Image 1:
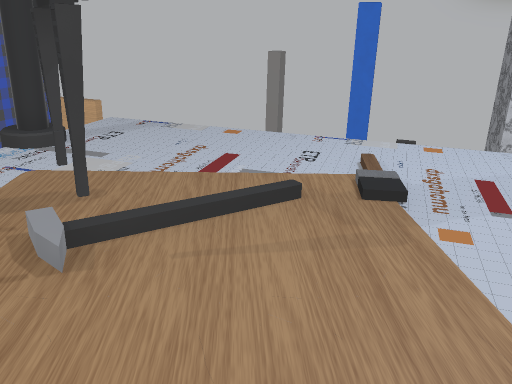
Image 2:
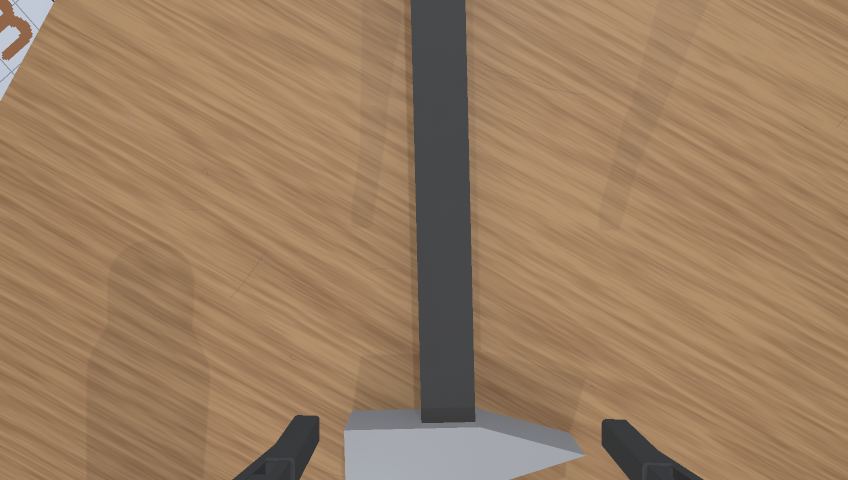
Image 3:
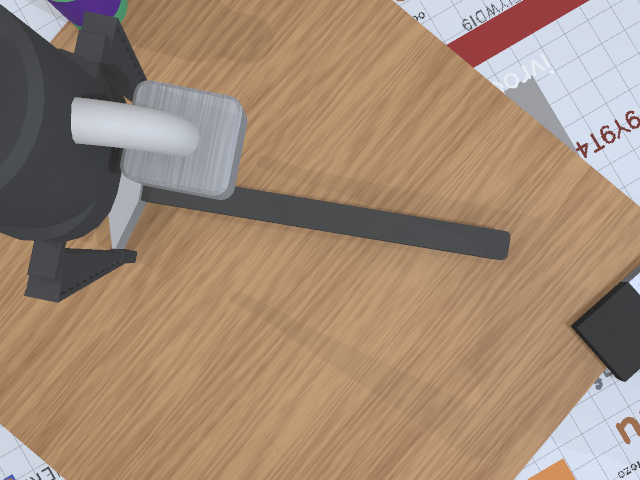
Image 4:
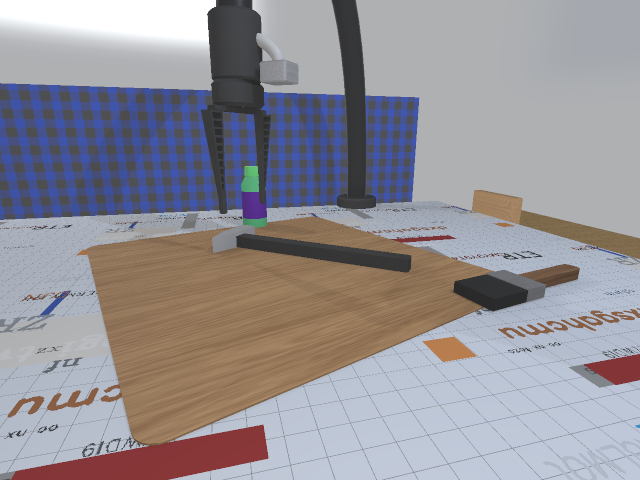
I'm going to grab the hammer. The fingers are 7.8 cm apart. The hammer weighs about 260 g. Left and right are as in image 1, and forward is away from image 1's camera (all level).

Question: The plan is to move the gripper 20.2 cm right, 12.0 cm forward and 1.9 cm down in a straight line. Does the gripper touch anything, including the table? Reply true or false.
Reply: false
